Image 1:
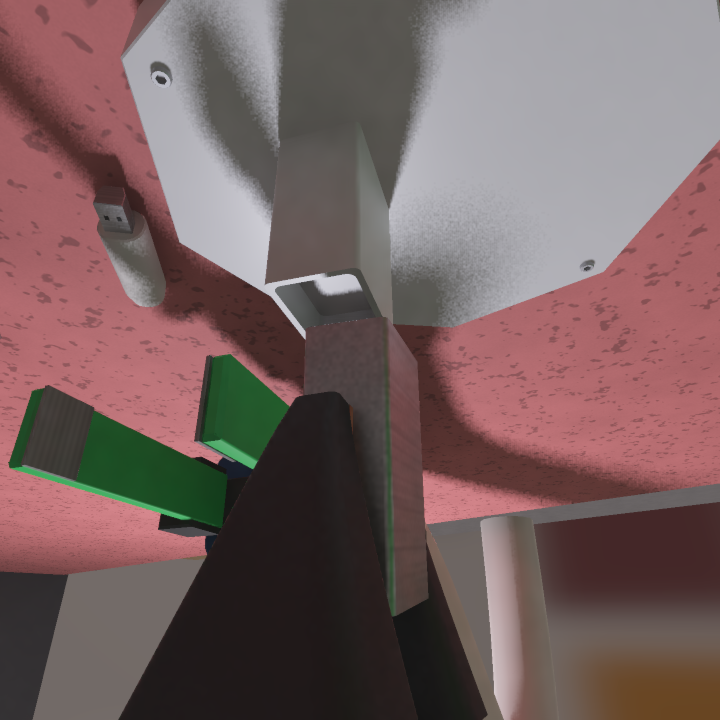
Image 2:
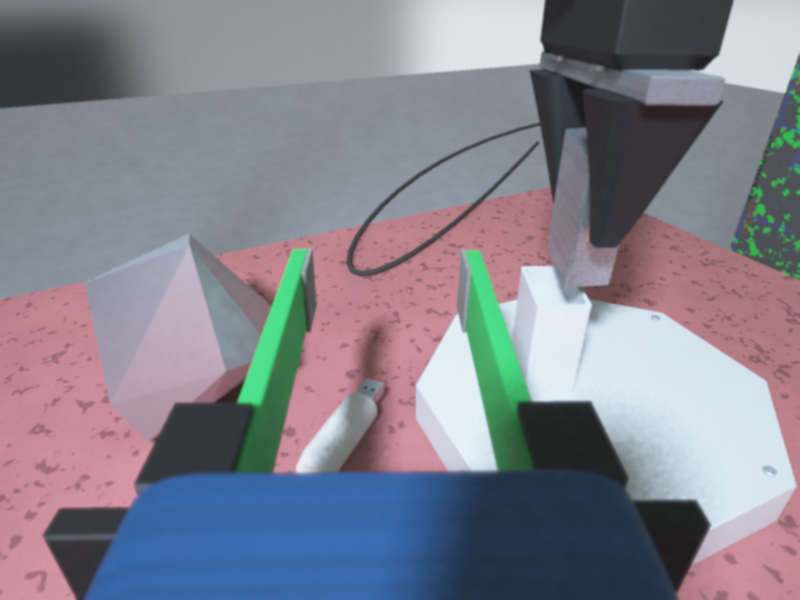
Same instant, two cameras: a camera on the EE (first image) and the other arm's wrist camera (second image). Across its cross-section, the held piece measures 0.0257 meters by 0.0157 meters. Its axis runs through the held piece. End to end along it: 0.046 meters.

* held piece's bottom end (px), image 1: (366,347)
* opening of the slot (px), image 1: (334,316)
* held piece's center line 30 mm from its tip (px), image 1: (367,503)
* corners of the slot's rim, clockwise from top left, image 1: (271,287), (353,272), (387,341), (320,350)
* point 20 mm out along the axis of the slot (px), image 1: (332,404)
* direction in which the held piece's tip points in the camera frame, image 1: [0.00, -0.94, 0.34]
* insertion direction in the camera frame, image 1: [0.00, -0.89, 0.46]
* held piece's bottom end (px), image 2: (576,264)
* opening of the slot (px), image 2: (554,285)
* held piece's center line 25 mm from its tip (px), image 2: (589,203)
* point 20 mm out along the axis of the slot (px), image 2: (562,236)
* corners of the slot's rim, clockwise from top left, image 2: (525,268), (566,268), (587,304), (540,304)
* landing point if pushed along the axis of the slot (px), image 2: (572,284)
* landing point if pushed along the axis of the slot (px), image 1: (365,310)

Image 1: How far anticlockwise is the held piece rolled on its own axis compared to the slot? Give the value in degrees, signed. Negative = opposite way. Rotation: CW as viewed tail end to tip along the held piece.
2

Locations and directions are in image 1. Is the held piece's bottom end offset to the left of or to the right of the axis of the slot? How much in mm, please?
right, 6.5 mm

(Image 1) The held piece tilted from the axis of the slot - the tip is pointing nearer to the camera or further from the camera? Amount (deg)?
nearer, 7°

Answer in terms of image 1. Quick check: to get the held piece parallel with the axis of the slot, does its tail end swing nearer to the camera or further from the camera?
nearer

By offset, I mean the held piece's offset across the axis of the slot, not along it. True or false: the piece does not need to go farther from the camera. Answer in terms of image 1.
False

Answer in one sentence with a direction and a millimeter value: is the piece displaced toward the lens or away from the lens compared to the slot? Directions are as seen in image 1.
It is displaced 2.4 mm toward the lens.

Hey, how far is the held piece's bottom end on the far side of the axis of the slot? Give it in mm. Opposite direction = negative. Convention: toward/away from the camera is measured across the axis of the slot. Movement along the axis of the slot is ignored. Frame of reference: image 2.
2.6
